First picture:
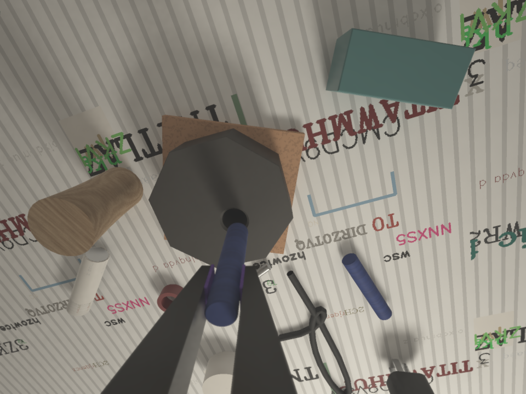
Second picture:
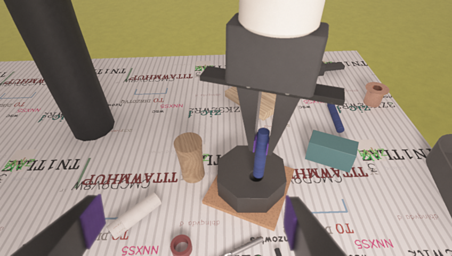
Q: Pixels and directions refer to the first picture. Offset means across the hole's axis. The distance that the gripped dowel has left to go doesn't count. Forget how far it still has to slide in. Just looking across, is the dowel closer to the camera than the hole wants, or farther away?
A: farther away
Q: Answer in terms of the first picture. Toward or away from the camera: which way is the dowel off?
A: Away from the camera
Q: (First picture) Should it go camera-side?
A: Yes.
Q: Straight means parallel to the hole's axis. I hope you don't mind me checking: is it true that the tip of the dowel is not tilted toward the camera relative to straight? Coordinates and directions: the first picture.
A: Yes
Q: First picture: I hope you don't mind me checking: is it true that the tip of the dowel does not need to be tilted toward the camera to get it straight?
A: No
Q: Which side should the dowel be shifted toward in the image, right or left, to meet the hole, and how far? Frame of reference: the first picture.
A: Left, 3.8 mm
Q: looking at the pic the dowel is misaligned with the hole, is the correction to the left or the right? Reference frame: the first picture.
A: to the left
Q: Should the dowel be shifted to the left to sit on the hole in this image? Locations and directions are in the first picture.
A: Yes
